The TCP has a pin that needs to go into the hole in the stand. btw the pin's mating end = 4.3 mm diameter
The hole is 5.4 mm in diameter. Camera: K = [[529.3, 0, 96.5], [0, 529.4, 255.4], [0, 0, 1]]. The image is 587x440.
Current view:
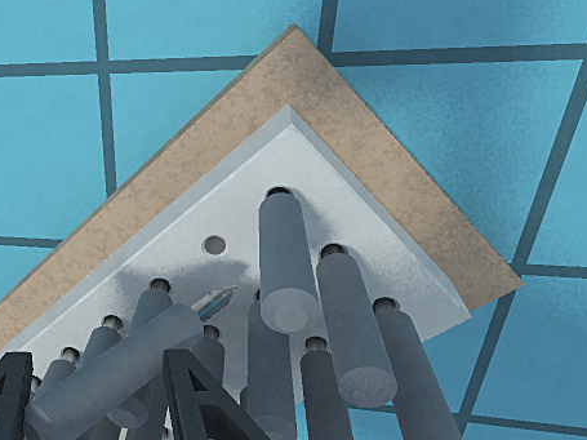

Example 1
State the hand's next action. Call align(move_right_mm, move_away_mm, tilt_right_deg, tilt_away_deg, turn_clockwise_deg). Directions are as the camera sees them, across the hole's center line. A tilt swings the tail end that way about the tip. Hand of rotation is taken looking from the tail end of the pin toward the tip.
align(-5.7, -1.5, 30, 1, 0)
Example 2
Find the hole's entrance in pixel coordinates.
(214, 246)
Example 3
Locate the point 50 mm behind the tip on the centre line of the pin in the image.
(73, 405)
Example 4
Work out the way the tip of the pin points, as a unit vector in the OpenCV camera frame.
[0.70, -0.37, 0.61]
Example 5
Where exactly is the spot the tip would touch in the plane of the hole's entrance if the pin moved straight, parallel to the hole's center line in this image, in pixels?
(237, 254)
